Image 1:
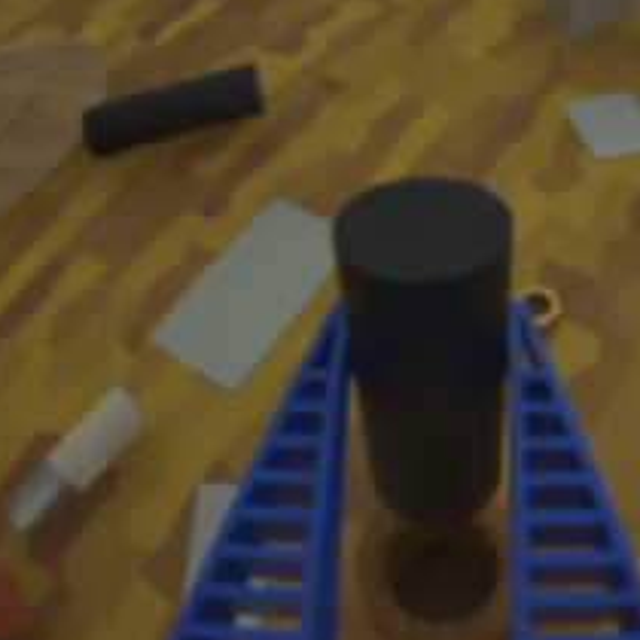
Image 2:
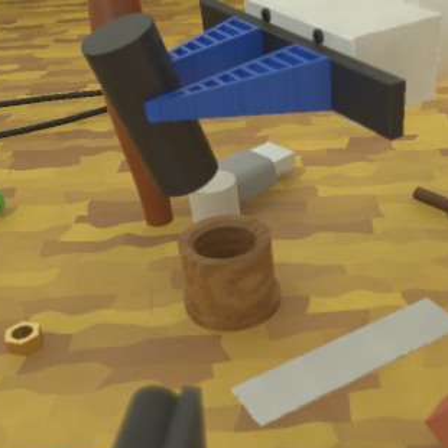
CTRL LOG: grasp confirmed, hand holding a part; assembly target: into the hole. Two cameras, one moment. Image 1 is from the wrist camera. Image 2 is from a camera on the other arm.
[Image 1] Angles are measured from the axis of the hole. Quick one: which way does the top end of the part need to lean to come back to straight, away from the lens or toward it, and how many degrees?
Toward the lens, 15°
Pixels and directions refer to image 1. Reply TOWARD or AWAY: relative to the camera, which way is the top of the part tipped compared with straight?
AWAY
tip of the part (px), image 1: [436, 470]
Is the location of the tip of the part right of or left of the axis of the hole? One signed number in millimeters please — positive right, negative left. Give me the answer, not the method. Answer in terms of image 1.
2.8
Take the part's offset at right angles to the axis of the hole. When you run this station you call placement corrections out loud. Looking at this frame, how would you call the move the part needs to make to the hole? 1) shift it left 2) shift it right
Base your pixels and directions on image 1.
1
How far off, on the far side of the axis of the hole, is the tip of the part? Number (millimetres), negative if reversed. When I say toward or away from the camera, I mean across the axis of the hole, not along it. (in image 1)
10.3
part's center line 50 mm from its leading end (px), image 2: [122, 44]
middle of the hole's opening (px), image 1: [441, 564]
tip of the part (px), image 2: [187, 175]
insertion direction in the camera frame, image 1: [0.00, 0.50, 0.87]
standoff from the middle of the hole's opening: 30.4 mm
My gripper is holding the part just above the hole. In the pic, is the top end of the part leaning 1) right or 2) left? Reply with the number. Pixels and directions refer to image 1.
1
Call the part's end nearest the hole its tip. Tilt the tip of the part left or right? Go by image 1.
Right
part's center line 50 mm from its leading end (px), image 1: [423, 245]
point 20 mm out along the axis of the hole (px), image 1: [435, 541]
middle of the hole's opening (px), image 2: [224, 238]
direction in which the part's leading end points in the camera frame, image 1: [-0.01, 0.72, 0.70]
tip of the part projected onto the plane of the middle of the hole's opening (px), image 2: [200, 246]
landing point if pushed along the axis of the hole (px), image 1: [444, 518]
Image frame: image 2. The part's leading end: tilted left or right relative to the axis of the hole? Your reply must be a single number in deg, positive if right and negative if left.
15
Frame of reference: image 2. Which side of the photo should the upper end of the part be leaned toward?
The right.
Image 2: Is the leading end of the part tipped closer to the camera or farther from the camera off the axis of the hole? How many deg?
farther, 6 degrees
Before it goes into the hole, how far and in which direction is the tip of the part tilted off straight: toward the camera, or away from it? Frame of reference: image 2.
6° away from the camera
